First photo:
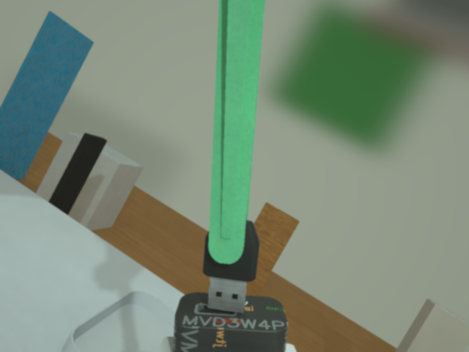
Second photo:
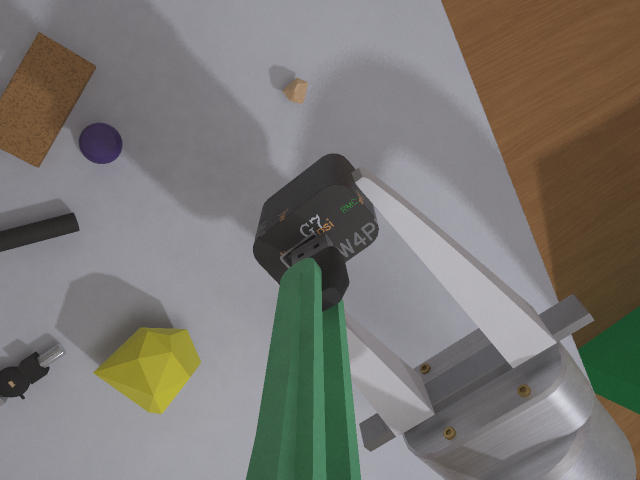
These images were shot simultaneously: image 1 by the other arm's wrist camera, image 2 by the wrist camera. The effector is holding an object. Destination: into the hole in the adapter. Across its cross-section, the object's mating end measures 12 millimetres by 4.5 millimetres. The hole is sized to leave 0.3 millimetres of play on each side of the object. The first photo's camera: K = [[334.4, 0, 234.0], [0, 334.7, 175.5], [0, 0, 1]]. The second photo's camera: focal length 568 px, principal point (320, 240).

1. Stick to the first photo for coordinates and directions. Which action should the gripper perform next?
Swing the object's back end 5° further from the camera, pivoting on its tip. Roll it 6° anticlockwise, as seen from its back end. Shift the object 3.4 mm to the left. Then slide it straight in.
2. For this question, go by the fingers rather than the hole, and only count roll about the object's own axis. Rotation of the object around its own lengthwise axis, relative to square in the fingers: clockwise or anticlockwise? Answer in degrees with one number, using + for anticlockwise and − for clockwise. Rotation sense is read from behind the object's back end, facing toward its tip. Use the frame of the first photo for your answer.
0
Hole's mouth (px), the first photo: (215, 309)
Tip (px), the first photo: (226, 307)
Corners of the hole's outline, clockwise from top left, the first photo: (197, 304), (234, 307), (234, 314), (196, 312)
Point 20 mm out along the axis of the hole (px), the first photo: (219, 252)
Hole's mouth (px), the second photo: (303, 252)
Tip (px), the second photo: (311, 247)
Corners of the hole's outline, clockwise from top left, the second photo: (281, 257), (313, 234), (324, 246), (292, 269)
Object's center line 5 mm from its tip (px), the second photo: (312, 255)
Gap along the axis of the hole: 1.1 mm
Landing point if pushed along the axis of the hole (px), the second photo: (311, 245)
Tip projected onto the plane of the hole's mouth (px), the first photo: (226, 310)
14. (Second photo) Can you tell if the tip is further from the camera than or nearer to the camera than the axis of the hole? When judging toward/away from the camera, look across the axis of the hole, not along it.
Nearer
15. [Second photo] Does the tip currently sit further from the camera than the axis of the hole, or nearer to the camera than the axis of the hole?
Nearer
